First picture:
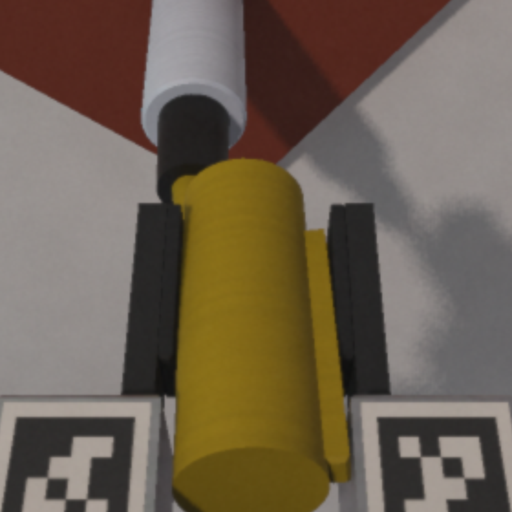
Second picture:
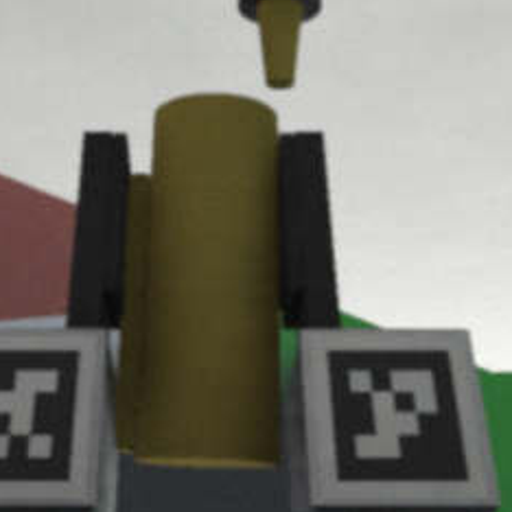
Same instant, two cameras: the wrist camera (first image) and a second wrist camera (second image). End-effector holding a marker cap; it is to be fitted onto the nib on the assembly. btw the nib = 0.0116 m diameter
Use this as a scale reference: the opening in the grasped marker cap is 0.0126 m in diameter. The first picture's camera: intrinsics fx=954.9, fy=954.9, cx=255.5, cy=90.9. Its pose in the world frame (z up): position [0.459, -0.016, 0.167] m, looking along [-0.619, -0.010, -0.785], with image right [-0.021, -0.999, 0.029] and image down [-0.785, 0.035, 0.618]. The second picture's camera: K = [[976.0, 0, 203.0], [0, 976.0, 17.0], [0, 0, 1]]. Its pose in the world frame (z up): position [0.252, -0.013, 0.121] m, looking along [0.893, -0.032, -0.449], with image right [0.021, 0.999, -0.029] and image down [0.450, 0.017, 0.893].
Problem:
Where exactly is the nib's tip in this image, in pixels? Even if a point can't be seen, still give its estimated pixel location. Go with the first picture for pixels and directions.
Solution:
[190, 241]
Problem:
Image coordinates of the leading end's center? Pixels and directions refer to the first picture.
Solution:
[243, 200]
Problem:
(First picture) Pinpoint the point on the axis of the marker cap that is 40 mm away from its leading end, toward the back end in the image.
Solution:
[251, 486]
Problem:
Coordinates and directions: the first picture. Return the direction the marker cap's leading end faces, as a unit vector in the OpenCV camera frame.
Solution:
[-0.03, -0.63, 0.78]
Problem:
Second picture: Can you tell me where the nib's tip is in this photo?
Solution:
[279, 84]
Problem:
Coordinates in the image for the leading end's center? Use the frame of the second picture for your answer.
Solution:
[216, 116]
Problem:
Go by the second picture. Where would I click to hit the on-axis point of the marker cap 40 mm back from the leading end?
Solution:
[208, 458]
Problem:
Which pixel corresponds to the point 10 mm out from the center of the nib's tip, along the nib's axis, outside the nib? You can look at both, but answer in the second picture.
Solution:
[280, 164]
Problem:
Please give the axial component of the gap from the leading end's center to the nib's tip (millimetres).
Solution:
1 mm
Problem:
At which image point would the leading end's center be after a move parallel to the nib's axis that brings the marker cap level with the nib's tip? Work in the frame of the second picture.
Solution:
[216, 109]
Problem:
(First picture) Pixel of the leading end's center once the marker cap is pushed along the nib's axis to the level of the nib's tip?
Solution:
[243, 195]
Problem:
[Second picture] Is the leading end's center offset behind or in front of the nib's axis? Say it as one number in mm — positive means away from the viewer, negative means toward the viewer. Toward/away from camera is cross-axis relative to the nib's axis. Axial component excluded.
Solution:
+8
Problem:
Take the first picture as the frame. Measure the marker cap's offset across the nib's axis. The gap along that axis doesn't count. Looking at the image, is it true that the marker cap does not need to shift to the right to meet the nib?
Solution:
Yes
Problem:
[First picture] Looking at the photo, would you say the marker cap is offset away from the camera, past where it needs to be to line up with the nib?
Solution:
No
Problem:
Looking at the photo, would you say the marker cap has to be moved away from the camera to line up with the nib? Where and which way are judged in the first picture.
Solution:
Yes
